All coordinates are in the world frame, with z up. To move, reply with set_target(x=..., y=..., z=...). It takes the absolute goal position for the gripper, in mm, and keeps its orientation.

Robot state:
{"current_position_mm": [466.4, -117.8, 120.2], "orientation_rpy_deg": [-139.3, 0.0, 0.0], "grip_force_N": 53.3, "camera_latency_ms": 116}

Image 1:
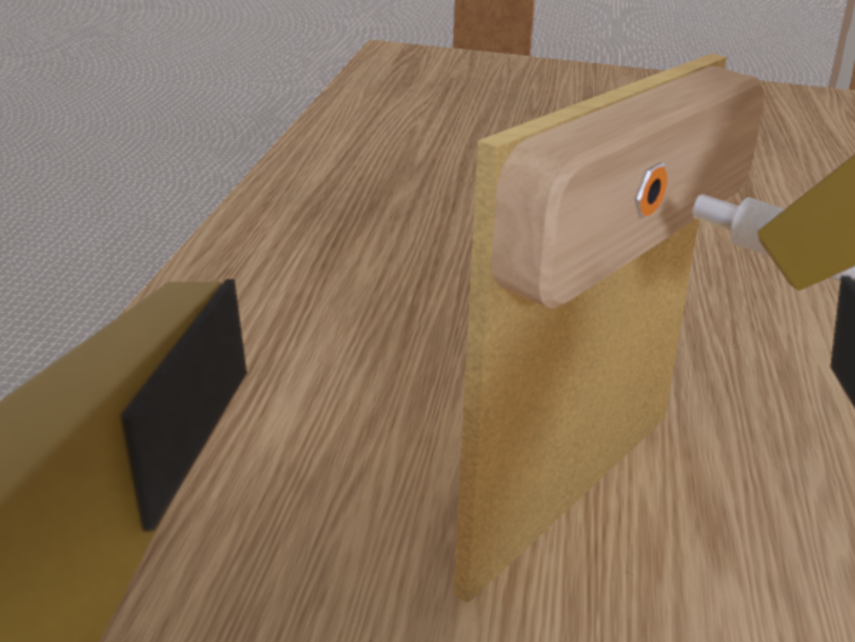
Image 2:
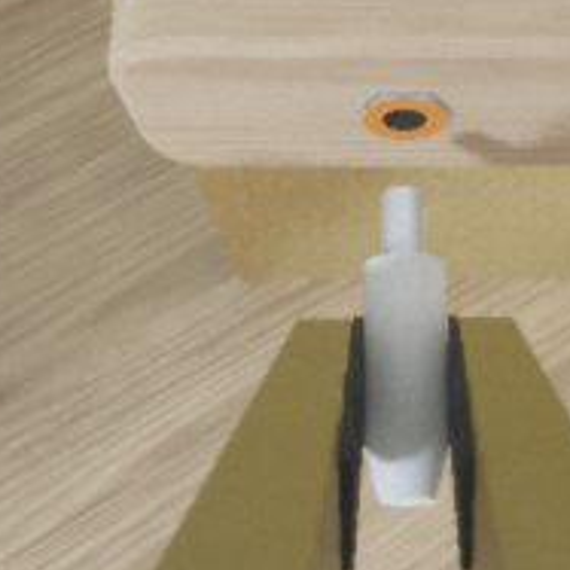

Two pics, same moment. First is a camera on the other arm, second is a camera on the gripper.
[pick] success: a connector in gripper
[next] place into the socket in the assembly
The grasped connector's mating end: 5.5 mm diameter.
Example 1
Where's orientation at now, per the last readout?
[-139.3, 0.0, 0.0]
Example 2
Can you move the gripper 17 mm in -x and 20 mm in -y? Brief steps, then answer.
Now at [466.4, -117.8, 120.2]
Move by [-17.0, -20.0, 0.0]
x: 466.4 - 17.0 = 449.4
y: -117.8 - 20.0 = -137.8
z: 120.2 + 0.0 = 120.2
Answer: set_target(x=449.4, y=-137.8, z=120.2)
